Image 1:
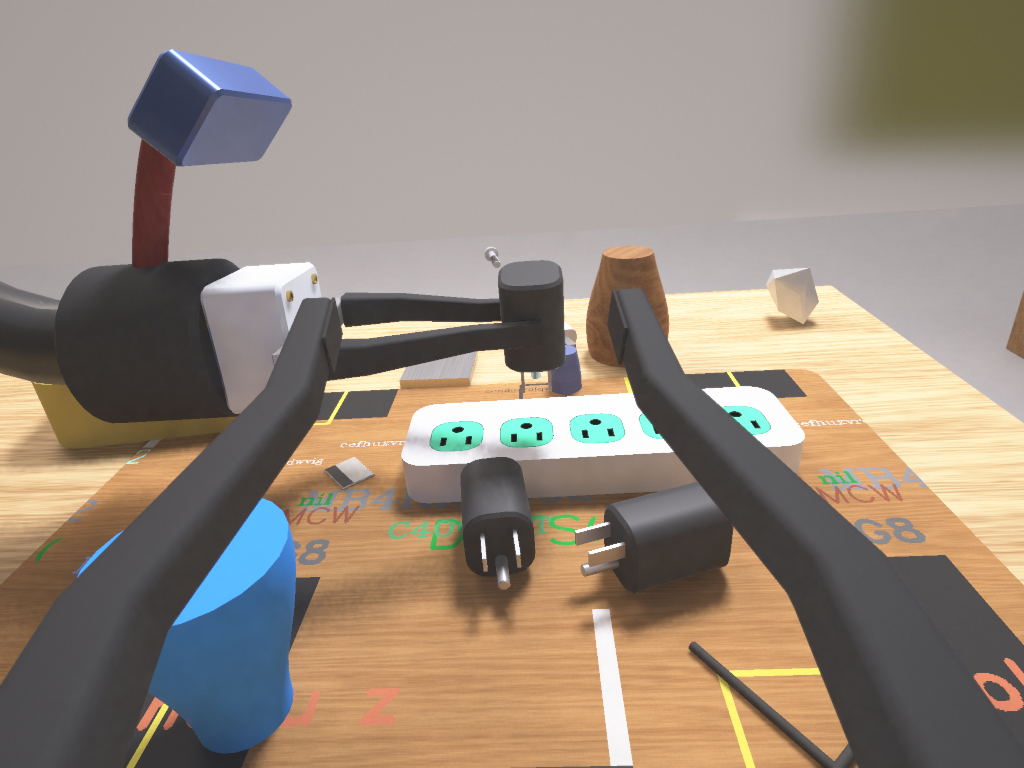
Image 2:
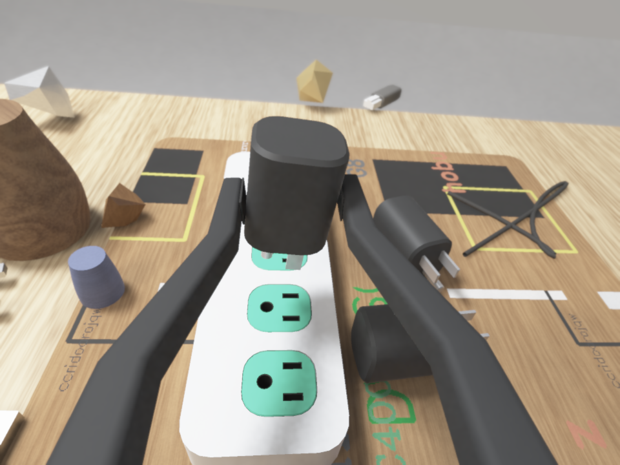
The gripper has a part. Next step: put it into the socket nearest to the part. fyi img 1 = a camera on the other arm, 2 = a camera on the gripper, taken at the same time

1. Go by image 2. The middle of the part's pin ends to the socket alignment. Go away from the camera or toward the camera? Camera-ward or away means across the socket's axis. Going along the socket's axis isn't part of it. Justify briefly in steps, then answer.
Image 2: leading end at (280, 256), socket at (279, 306)
Image 1: leading end at (536, 383), socket at (526, 431)
Let g be the gap along the axis, d the offset away from image 2's camera, and s the offset to the right in image 2
s ≈ -0.6 mm
In image 2 it looks 20.8 mm out along the axis: 0.59 g + 0.81 d = 20.8
In image 1 it looks 22.9 mm out along the axis: 0.86 g - 0.03 d - 0.51 s = 22.9
Solving: g = 26.5 mm, d = 6.4 mm
Answer: Toward
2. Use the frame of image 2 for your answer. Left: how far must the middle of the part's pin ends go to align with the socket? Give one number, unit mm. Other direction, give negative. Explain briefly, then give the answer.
Leading end at (280, 256), socket at (279, 306)
Gap along the axis ≈ 26.5 mm
Pushed straight in, it lands at (278, 295)
Its miss has a component of 1.4 px left
Scale that way ≈ 2.16 px/mm
Offset = 1.4 / 2.16 = 0.6 mm
Answer: -0.6
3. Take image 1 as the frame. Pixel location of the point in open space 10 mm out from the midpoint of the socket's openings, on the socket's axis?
(525, 414)
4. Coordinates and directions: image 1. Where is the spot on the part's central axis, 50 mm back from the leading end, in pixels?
(530, 287)
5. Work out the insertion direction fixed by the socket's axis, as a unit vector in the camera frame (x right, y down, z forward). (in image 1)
[0.07, 0.89, 0.44]
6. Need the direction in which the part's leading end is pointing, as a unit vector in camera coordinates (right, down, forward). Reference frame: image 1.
[0.07, 0.85, 0.52]
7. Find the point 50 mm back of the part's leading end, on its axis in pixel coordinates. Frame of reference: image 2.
(298, 155)
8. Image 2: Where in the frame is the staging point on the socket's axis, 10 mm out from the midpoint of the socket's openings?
(280, 293)
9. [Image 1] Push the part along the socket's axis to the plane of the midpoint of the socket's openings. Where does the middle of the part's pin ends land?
(539, 430)
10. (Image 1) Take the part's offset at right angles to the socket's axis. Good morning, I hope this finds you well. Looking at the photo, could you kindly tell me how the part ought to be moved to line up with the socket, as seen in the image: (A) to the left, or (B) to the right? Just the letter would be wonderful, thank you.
A
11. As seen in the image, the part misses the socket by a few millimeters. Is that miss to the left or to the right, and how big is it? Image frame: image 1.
To the right, 6.4 mm
